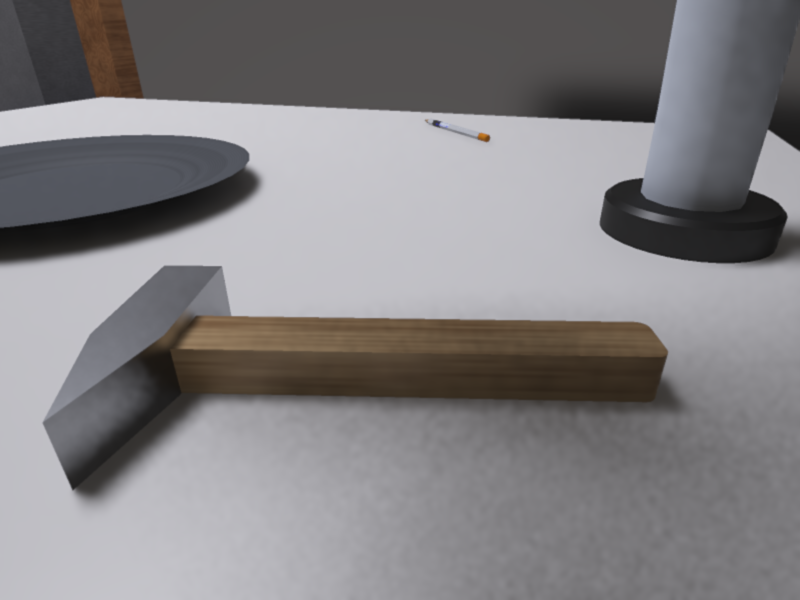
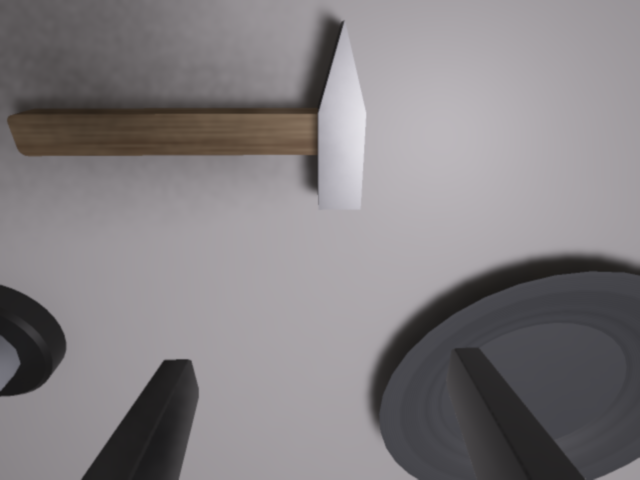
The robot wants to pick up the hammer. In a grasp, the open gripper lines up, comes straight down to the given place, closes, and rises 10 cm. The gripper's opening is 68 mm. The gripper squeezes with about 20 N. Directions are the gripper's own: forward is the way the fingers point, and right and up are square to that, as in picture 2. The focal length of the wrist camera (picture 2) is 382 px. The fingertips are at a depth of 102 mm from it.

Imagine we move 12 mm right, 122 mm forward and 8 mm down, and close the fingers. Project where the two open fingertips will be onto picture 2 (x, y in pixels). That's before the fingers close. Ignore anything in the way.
(277, 213) and (398, 209)

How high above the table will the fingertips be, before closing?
18 mm

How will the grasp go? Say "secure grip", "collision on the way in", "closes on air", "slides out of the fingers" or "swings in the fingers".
secure grip
